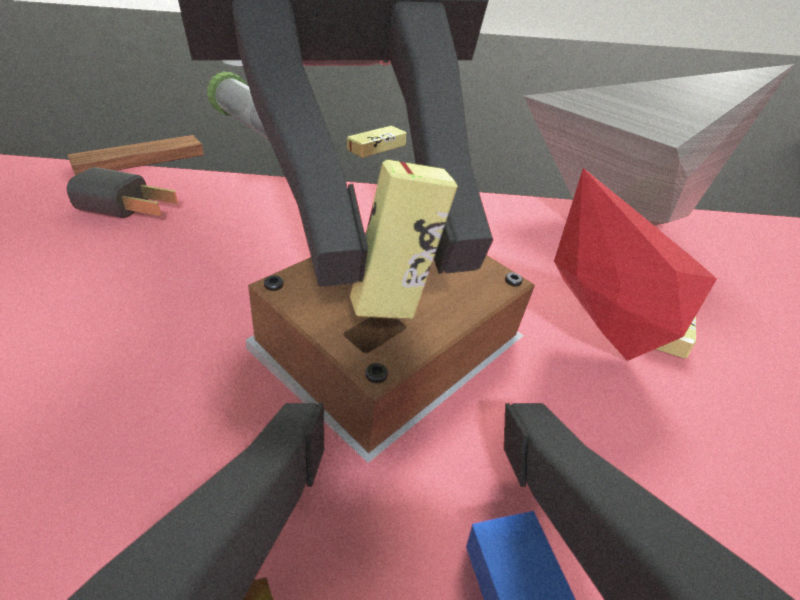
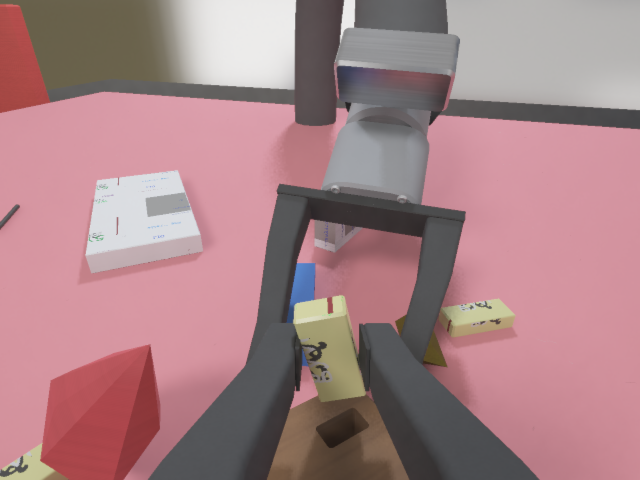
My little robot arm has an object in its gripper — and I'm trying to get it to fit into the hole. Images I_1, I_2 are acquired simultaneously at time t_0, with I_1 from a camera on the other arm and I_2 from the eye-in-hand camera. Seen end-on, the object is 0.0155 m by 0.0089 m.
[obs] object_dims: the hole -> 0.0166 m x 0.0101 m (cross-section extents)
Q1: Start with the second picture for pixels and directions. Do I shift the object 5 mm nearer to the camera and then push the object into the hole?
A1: No. Swing the object's tail end 10 degrees to the right and 7 degrees further from the camera, pivoting on its tip. Turn it 31 degrees anticlockwise, as seen from its tail end. Then make that move, and guide it straight in.
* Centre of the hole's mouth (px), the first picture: (375, 330)
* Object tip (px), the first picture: (381, 309)
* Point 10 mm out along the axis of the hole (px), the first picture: (378, 304)
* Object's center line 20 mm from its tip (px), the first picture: (400, 241)
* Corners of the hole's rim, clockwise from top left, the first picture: (341, 333), (384, 308), (408, 327), (365, 355)
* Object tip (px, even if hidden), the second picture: (342, 389)
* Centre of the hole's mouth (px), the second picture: (342, 426)
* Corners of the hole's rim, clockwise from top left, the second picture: (314, 427), (353, 406), (370, 426), (329, 449)
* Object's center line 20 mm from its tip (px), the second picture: (330, 348)
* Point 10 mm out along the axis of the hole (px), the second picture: (341, 405)
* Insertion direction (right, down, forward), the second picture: [0.04, 0.90, 0.42]
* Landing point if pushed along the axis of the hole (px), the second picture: (343, 415)
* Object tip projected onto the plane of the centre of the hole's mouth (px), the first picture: (377, 342)
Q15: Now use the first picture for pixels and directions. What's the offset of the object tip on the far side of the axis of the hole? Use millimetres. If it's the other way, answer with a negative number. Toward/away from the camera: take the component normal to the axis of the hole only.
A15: -5
